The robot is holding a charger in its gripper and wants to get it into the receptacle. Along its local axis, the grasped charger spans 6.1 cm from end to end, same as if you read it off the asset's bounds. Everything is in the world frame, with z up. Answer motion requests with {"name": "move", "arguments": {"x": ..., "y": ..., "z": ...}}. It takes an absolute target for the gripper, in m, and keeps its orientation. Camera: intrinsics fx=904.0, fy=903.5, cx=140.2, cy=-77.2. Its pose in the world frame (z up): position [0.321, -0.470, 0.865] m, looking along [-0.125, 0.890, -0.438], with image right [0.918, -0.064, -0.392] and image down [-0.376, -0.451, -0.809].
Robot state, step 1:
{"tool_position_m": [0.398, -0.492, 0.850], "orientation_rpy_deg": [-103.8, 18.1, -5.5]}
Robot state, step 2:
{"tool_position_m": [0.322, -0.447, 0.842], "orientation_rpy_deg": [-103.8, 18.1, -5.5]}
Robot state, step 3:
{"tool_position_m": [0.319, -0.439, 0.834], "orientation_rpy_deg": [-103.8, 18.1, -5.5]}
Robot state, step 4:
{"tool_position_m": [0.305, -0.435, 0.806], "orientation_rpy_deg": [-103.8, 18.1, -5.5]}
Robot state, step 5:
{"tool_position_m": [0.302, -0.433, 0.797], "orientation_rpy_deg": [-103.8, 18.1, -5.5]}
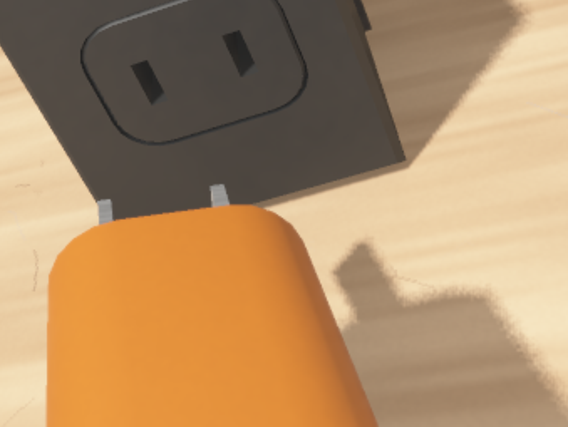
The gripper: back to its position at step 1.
{"name": "move", "arguments": {"x": 0.398, "y": -0.492, "z": 0.850}}
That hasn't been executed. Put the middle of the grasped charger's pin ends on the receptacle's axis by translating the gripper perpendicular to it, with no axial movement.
{"name": "move", "arguments": {"x": 0.307, "y": -0.434, "z": 0.800}}
